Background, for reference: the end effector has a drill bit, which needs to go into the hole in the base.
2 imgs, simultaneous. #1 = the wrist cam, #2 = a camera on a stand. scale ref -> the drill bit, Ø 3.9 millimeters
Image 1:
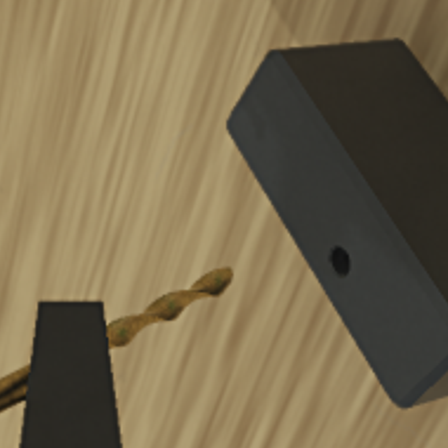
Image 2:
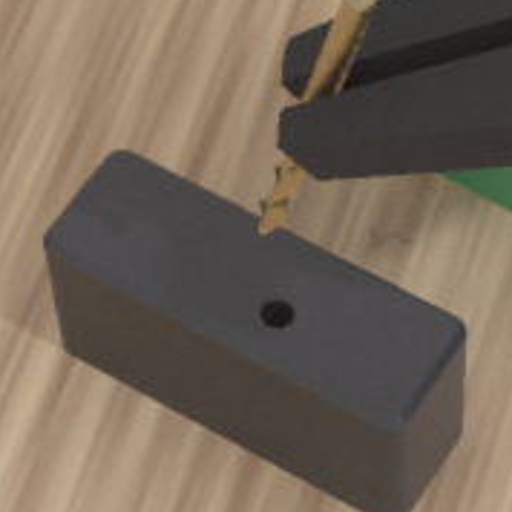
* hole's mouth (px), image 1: (339, 261)
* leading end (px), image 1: (227, 277)
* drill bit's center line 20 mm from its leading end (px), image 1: (131, 327)
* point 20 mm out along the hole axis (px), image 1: (235, 283)
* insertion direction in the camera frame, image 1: [0.87, -0.13, 0.48]
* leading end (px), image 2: (266, 222)
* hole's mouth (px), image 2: (277, 312)
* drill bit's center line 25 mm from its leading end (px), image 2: (305, 131)
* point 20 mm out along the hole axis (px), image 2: (272, 232)
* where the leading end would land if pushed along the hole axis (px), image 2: (272, 307)
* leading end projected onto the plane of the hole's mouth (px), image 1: (336, 255)
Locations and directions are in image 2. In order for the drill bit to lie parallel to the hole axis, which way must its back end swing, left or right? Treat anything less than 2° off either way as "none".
left
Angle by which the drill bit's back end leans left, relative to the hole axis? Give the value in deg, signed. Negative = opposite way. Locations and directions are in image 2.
-13
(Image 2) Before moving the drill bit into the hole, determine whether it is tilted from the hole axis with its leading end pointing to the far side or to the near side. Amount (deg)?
7° to the far side
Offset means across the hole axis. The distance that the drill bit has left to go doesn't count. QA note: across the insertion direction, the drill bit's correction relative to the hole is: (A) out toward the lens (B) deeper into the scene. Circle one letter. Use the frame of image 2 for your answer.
A
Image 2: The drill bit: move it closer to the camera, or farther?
Closer
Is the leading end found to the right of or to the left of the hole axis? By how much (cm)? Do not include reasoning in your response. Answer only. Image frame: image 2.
0.07 cm left
